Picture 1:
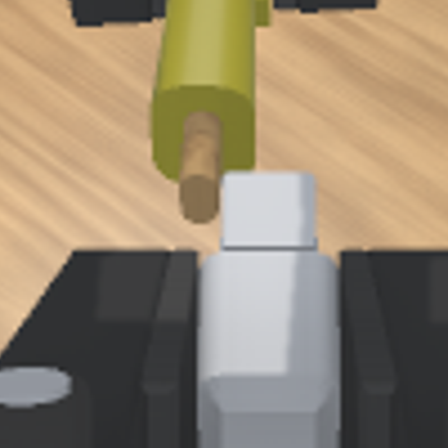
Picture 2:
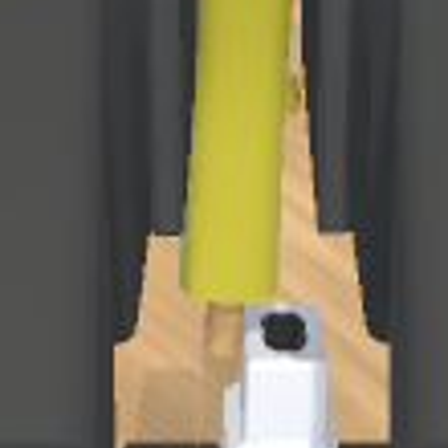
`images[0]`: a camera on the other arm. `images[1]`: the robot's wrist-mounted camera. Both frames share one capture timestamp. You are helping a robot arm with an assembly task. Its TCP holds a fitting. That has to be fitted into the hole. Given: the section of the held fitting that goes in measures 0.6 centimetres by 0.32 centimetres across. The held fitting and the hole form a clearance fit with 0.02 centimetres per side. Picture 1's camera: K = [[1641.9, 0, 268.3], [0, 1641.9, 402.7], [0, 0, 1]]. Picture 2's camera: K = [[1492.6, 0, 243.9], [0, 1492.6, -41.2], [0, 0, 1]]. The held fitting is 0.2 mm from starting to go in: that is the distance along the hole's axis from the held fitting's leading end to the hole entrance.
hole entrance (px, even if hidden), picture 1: (268, 214)
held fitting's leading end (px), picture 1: (198, 200)
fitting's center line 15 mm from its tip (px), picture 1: (208, 76)
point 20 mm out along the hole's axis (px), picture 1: (268, 53)
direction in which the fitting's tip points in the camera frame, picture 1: [-0.03, 0.79, -0.61]
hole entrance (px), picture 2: (284, 331)
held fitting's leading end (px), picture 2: (223, 338)
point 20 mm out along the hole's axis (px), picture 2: (292, 137)
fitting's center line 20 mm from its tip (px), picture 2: (235, 142)
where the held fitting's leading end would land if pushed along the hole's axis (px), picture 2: (223, 340)
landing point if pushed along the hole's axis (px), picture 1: (198, 201)

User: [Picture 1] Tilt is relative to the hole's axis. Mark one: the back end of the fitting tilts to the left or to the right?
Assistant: right

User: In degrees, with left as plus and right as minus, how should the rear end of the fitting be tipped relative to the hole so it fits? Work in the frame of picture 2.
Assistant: +2°

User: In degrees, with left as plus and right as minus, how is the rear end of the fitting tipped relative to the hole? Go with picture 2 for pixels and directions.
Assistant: -2°
